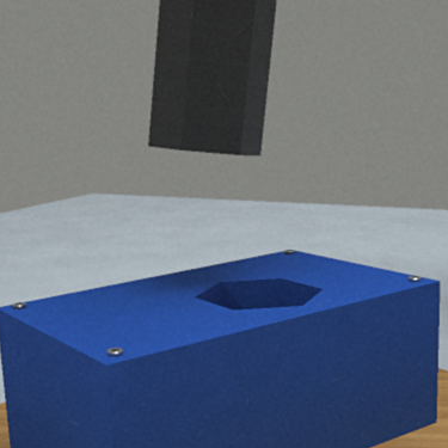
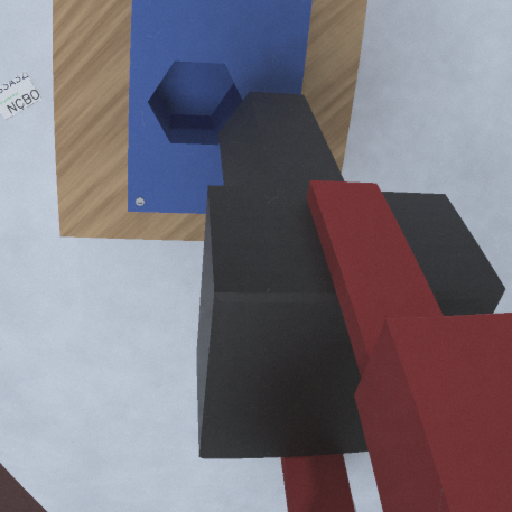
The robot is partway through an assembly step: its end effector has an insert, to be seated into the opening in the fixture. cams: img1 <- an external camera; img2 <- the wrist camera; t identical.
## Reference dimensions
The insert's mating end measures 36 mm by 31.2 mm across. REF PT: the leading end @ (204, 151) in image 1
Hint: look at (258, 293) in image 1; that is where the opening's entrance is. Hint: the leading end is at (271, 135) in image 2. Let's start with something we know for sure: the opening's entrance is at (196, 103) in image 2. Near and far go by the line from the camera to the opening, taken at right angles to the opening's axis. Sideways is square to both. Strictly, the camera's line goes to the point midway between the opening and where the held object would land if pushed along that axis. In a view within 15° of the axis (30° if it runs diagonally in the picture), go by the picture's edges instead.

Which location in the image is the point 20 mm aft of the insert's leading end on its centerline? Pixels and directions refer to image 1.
(210, 86)
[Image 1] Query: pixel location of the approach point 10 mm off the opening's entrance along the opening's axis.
(258, 261)
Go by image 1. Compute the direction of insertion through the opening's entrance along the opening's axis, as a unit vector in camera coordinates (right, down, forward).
[0.05, 0.97, 0.24]
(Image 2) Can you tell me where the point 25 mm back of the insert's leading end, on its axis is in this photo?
(282, 174)
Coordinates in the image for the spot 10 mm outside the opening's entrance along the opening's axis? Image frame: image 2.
(198, 110)
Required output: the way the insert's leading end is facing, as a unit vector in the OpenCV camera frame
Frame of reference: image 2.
[-0.04, -0.57, 0.82]
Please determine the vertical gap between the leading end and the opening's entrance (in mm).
42.6
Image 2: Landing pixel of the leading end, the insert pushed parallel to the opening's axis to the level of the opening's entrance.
(253, 102)
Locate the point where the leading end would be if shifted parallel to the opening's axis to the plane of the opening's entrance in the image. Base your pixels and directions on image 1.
(210, 281)
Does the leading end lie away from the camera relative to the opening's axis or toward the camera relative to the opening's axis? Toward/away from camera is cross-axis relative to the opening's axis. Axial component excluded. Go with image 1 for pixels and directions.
Away
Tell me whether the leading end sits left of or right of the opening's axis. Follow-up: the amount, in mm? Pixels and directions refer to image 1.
15.3 mm left
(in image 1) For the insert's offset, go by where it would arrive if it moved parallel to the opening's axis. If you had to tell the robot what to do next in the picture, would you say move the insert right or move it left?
I'd say move it right.
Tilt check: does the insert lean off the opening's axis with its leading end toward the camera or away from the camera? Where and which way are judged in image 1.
Toward
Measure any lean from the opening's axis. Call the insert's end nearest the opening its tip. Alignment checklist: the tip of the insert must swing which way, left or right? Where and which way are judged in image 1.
right
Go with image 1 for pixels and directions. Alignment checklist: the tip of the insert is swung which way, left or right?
left
